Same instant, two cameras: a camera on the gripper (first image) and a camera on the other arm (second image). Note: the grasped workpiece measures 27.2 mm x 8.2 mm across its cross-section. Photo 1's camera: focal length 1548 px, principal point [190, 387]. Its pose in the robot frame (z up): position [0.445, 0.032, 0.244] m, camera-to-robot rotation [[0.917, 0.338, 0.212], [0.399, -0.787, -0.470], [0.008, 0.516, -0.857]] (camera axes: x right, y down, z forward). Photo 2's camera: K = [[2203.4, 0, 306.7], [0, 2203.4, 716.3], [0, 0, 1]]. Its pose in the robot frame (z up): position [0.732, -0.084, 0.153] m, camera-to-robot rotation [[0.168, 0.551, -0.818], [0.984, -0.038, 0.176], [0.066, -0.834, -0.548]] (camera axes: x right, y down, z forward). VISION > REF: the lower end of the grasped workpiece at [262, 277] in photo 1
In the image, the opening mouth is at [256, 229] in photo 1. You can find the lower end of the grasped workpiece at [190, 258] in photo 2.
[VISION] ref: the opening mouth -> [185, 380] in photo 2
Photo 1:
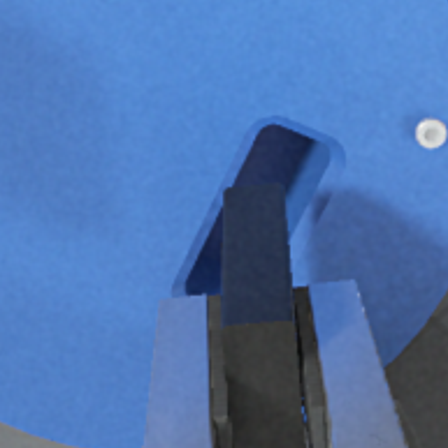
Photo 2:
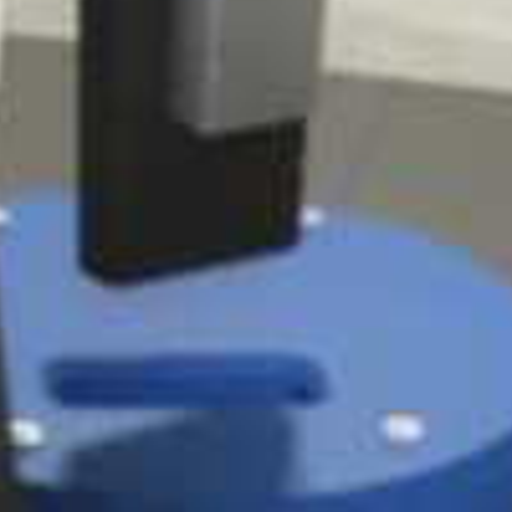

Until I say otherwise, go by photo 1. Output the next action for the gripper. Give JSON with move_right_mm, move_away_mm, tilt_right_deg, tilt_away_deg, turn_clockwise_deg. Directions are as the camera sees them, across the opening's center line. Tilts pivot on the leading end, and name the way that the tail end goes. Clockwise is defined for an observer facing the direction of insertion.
{"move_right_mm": 0.0, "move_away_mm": 0.0, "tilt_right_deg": 2, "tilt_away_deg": 1, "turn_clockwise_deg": 30}
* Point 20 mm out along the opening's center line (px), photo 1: [263, 293]
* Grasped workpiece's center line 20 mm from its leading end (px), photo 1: [264, 348]
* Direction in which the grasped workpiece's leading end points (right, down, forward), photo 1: [0.02, -0.51, 0.86]
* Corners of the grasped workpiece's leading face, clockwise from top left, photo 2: [72, 269], [260, 228], [303, 249], [114, 291]
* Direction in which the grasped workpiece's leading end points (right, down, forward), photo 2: [-0.06, 0.85, 0.52]
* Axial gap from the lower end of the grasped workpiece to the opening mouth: 15.4 mm
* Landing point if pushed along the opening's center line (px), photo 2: [185, 380]
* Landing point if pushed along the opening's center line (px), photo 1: [256, 229]
